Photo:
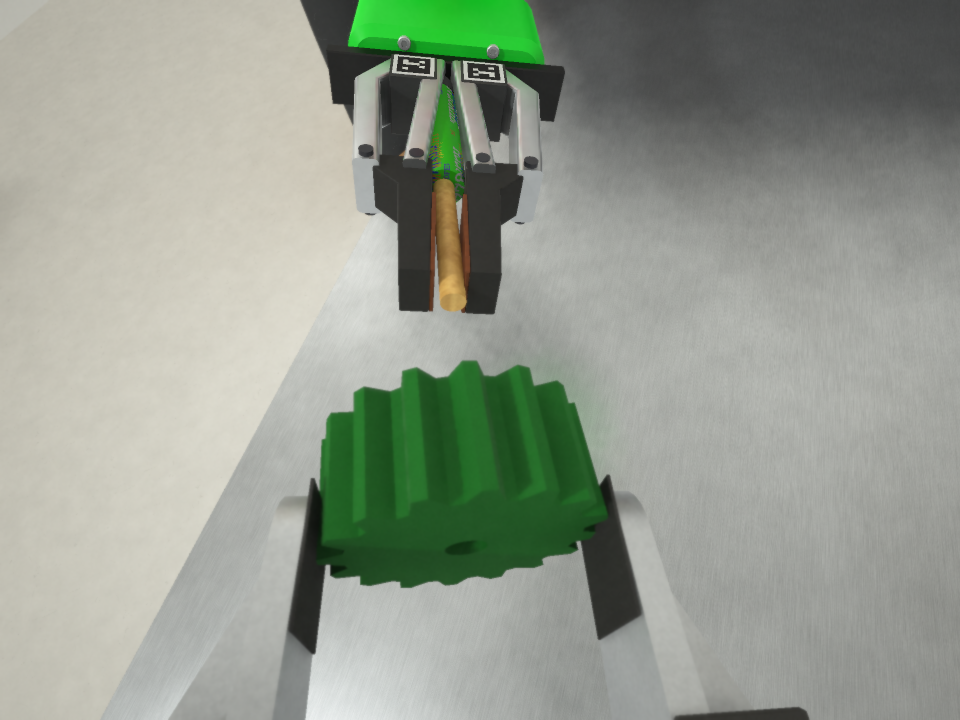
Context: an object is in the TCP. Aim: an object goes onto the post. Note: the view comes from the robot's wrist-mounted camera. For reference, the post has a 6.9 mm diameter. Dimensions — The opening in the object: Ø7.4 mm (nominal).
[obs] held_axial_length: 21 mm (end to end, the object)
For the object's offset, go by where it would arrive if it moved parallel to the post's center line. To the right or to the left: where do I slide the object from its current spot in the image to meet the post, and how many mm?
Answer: To the right, 2.4 mm
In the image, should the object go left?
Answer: No
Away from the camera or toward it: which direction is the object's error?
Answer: Toward the camera.
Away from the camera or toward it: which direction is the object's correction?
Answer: Away from the camera.
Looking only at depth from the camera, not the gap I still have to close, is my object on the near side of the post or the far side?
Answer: It's on the near side.
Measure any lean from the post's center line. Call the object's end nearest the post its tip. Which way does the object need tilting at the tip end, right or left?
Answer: Right
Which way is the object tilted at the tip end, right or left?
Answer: Left
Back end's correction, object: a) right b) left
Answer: b
